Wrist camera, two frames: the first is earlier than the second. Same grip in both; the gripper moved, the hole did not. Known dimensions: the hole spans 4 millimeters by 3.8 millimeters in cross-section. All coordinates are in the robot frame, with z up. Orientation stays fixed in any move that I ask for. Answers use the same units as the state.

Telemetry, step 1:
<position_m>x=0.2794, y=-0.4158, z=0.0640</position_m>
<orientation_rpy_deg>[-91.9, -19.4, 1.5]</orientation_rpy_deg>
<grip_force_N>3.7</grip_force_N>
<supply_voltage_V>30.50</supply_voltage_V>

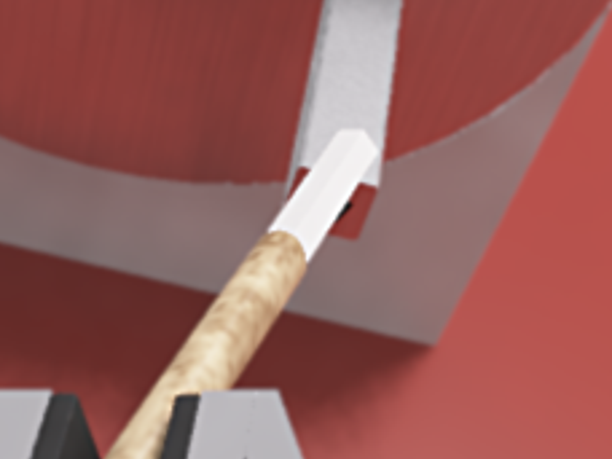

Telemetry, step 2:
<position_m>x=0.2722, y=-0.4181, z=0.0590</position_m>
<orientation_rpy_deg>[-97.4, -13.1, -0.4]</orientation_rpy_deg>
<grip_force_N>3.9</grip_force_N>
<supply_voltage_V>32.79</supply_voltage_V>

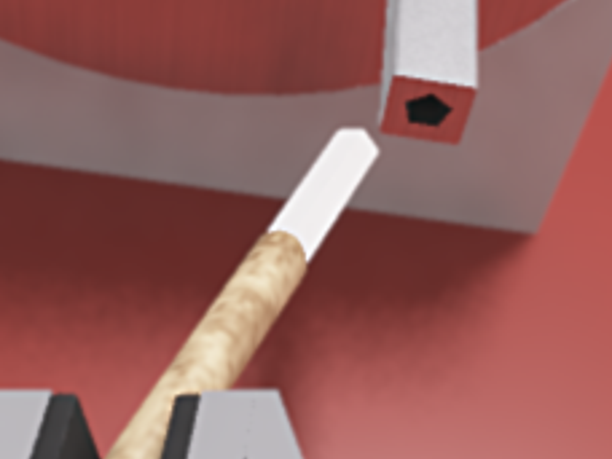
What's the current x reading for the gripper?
0.2722 m
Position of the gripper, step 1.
x=0.2794, y=-0.4158, z=0.0640
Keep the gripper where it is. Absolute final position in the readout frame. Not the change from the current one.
x=0.2722, y=-0.4181, z=0.0590
